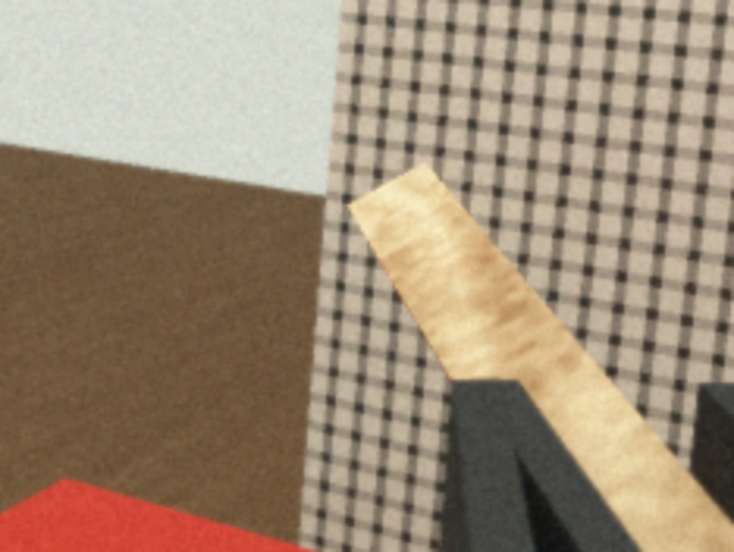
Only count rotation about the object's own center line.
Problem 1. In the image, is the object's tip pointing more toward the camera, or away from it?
away
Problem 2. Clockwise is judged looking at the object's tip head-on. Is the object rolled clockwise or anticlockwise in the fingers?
clockwise
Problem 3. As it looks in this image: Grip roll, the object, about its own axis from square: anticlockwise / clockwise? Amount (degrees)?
anticlockwise, 32°
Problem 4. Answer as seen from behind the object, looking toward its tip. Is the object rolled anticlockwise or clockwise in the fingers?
anticlockwise
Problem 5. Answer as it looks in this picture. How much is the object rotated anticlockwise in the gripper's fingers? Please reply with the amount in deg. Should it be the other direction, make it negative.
32
